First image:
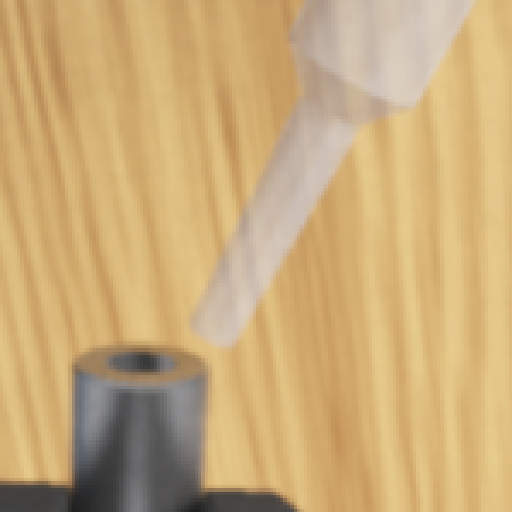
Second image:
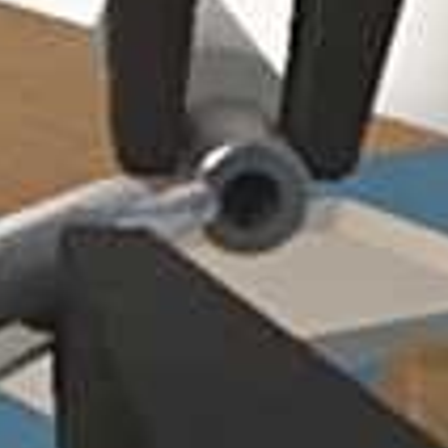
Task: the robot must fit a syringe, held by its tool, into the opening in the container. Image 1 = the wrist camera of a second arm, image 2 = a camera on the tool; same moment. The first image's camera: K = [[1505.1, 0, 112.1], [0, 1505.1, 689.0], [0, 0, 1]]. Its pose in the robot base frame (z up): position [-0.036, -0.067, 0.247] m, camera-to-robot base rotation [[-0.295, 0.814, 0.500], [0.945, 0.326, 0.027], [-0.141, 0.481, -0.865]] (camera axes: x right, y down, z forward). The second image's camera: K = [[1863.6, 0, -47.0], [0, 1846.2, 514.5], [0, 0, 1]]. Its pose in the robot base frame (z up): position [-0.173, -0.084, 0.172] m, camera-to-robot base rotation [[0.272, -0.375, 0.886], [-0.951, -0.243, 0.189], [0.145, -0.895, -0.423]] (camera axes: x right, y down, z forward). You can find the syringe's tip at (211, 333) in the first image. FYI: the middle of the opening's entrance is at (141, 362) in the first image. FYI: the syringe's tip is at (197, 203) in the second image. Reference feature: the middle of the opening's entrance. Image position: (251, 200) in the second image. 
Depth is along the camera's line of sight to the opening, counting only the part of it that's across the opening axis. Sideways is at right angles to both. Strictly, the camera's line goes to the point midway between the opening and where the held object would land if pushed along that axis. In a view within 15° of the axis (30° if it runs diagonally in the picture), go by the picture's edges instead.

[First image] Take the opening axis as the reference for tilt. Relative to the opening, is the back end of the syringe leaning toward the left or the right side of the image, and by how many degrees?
Toward the right side, 24 degrees

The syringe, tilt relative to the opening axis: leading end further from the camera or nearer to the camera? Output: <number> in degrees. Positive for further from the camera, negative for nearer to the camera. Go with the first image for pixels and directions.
5

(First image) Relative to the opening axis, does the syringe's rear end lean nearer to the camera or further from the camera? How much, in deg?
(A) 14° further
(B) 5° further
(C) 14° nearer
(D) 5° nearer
D

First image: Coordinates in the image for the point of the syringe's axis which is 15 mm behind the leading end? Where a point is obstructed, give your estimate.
(302, 162)

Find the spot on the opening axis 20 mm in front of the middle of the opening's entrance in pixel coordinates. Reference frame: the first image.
(150, 102)

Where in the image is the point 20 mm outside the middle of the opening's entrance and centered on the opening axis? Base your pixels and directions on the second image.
(284, 261)

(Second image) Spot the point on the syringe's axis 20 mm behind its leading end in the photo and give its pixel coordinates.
(128, 236)

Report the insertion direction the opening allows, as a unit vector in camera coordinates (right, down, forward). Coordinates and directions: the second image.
[0.00, -0.42, 0.91]

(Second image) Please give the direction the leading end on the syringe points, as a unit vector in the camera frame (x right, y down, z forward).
[0.40, -0.29, 0.87]

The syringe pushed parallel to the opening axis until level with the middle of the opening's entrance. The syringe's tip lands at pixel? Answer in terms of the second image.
(193, 195)

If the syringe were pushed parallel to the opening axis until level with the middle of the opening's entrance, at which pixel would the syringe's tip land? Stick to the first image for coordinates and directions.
(209, 366)

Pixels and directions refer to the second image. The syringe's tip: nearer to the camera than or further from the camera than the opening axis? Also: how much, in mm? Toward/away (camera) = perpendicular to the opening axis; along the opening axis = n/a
3.0 mm nearer

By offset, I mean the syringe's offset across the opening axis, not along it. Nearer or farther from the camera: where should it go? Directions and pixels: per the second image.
farther
